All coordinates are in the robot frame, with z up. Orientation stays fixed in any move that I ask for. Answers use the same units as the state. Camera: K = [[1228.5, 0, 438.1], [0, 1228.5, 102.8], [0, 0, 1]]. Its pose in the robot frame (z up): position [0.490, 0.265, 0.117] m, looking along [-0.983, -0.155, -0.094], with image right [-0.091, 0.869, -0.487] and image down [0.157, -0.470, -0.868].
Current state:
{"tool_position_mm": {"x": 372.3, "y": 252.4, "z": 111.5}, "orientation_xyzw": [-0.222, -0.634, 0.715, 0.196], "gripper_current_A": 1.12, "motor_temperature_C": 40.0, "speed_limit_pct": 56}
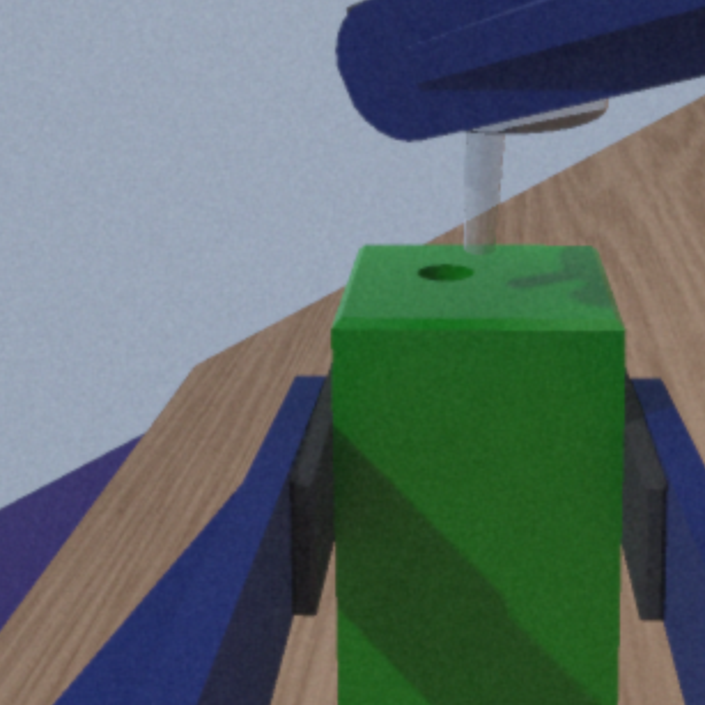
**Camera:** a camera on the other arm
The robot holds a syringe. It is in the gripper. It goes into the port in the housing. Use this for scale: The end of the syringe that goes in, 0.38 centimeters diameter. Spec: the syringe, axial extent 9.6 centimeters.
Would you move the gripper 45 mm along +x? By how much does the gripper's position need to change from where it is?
{"x": 45.0, "y": 0.0, "z": 0.0}
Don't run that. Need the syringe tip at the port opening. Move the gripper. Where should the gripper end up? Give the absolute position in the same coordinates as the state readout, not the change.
{"x": 365.7, "y": 246.7, "z": 109.4}
